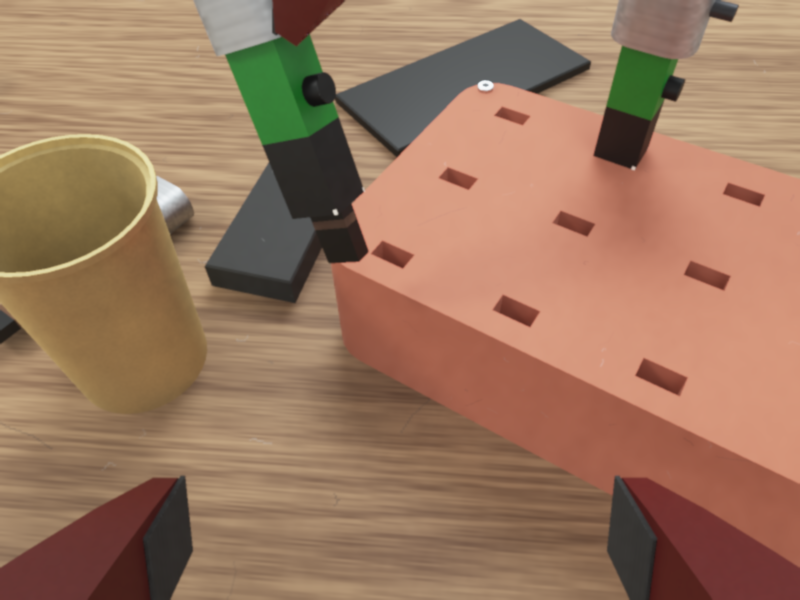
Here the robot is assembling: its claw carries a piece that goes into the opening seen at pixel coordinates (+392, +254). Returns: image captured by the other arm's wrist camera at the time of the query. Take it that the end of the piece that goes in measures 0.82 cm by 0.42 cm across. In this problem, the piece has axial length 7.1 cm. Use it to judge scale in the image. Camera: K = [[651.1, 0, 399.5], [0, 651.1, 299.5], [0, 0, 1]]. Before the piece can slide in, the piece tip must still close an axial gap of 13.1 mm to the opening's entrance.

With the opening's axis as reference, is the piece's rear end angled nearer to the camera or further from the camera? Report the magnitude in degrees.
Further, 24°
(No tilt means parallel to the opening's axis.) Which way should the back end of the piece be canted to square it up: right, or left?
It should be canted right.
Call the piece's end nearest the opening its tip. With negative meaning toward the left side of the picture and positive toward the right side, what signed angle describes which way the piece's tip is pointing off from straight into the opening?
+14°
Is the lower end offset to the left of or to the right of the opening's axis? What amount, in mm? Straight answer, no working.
Left, 9.9 mm
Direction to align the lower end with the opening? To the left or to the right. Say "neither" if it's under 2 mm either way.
Right
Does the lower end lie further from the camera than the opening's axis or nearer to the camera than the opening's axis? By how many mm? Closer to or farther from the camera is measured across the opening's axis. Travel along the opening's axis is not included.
Nearer, 12.3 mm
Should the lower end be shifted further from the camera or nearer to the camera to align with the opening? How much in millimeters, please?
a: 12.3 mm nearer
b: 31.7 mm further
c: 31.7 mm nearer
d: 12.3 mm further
d
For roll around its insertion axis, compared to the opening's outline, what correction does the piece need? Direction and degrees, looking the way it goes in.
Clockwise 8°
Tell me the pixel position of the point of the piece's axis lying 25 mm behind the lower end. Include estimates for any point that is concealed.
[306, 146]
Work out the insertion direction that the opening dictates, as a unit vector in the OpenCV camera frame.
[0.02, 0.63, 0.78]
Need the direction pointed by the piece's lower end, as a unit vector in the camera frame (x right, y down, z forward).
[0.30, 0.84, 0.45]
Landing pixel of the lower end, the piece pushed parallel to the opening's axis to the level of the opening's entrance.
[353, 297]
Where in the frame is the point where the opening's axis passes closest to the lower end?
[390, 214]
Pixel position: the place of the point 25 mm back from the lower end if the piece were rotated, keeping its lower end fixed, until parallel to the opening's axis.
[337, 165]
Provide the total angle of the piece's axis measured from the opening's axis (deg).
28°
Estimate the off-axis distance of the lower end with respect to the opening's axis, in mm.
15.7 mm
